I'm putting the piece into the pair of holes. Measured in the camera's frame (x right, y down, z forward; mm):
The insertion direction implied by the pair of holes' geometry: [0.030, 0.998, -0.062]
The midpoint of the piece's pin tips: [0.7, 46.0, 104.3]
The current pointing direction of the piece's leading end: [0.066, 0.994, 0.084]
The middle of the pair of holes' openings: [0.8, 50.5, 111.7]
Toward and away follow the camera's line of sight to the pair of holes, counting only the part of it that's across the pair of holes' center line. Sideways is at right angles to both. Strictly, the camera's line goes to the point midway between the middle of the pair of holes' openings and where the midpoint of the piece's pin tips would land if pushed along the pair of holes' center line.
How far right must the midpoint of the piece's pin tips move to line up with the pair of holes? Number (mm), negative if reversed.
0.0
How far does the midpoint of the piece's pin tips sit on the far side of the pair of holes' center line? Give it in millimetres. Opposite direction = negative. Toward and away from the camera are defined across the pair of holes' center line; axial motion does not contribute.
-7.7
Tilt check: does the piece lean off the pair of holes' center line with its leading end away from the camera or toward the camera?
Away
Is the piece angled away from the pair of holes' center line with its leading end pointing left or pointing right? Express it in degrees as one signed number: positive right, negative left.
2
